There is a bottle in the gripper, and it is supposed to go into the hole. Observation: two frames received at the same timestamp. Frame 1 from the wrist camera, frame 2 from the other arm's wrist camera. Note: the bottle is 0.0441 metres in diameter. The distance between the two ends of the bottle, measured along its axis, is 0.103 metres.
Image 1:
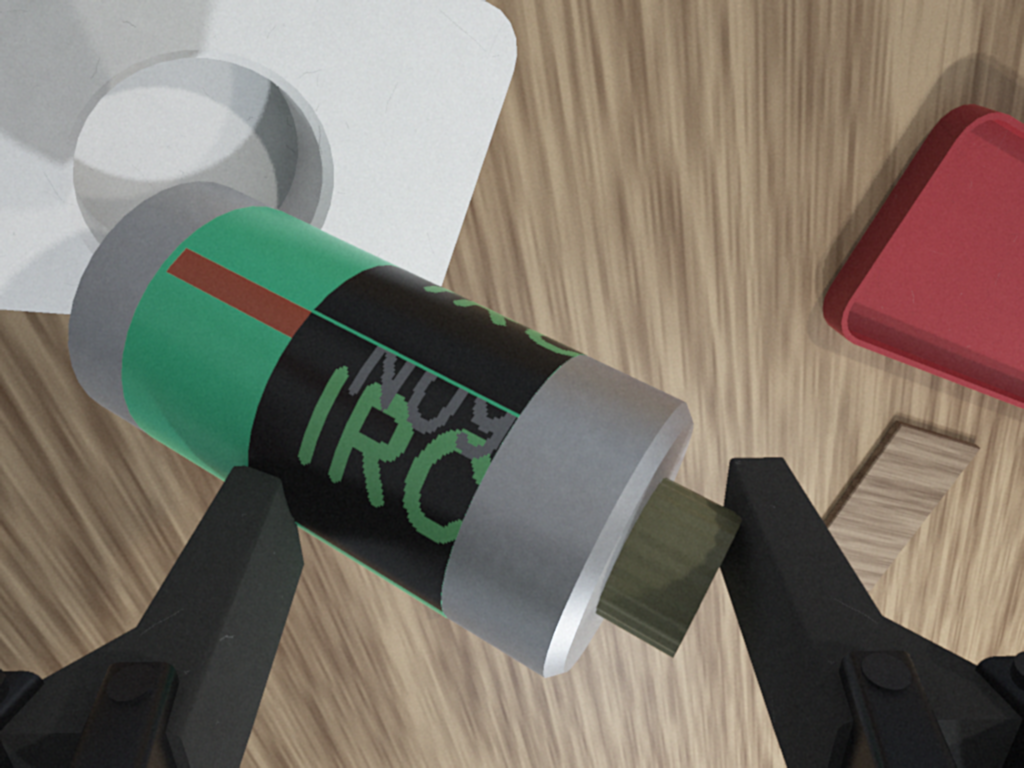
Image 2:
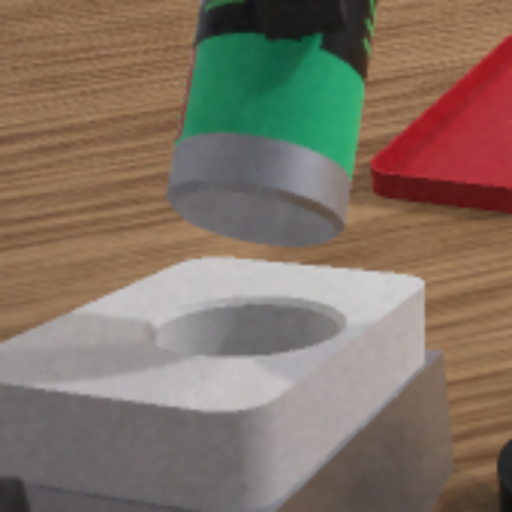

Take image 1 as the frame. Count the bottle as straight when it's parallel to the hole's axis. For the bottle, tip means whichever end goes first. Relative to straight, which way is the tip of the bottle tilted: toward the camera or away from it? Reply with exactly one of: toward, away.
toward
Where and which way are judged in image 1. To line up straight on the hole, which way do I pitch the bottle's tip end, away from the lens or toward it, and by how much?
Away from the lens, 17°
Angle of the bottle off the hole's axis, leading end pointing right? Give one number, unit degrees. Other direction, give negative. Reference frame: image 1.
-27
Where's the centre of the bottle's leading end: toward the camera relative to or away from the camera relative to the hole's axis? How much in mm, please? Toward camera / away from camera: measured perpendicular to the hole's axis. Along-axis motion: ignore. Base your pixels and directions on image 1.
2.1 mm away
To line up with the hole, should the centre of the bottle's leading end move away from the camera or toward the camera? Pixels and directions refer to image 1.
Toward
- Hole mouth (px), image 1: [209, 185]
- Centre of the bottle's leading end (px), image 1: [171, 297]
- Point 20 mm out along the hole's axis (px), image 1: [233, 224]
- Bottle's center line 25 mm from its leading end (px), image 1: [280, 355]
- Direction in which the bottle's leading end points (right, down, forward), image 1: [-0.85, -0.43, 0.30]
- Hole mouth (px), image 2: [246, 324]
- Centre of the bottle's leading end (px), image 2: [255, 220]
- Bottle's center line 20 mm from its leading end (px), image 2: [267, 145]
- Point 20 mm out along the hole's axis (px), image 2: [242, 251]
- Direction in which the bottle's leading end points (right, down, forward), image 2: [-0.11, 0.97, -0.20]
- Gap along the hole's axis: 31.6 mm
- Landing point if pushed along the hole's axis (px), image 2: [262, 341]
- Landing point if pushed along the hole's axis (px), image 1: [139, 225]
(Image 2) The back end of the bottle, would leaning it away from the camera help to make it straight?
No
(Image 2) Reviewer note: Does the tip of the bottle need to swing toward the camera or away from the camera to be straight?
The tip needs to swing 30° away from the camera.
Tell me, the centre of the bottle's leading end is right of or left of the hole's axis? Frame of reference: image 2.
Right
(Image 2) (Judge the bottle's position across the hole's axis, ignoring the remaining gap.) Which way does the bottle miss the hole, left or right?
right
